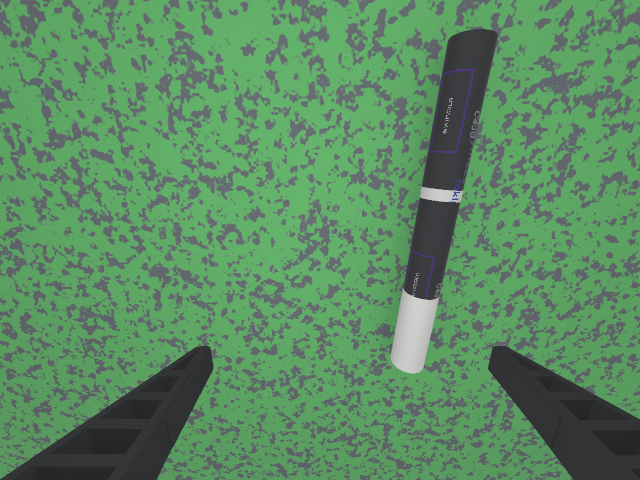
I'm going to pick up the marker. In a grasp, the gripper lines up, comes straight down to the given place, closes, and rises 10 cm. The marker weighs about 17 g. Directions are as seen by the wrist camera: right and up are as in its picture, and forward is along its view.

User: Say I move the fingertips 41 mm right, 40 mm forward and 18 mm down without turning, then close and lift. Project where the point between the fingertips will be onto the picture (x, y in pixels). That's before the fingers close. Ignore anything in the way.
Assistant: [422, 357]

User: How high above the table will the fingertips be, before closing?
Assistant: 8 mm

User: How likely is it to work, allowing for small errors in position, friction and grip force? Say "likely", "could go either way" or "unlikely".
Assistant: likely

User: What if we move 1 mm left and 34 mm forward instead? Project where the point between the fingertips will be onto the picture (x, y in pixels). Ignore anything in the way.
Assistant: [340, 326]

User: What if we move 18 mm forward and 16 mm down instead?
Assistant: [345, 376]

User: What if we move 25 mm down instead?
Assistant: [350, 426]

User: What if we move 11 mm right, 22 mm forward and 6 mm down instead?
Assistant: [370, 348]

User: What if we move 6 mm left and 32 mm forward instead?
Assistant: [329, 327]
